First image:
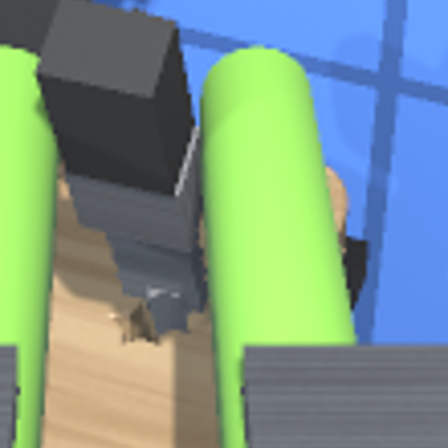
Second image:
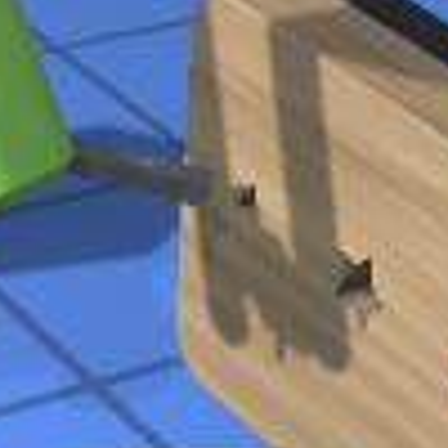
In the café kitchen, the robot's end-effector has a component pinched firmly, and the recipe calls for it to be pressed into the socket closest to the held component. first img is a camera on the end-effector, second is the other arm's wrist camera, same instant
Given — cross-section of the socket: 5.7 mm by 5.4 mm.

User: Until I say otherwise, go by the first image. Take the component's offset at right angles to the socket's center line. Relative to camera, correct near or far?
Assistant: Far
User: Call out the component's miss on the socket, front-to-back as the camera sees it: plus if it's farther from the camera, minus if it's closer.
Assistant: -2 mm
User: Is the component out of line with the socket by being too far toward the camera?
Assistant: Yes
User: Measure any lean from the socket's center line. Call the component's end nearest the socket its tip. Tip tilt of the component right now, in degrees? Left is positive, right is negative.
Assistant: -6°
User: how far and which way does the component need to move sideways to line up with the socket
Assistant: 3 mm left
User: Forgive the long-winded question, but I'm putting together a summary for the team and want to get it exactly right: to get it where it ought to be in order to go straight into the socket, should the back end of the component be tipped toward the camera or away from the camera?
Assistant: Away
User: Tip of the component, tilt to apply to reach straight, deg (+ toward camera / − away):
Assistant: 23°
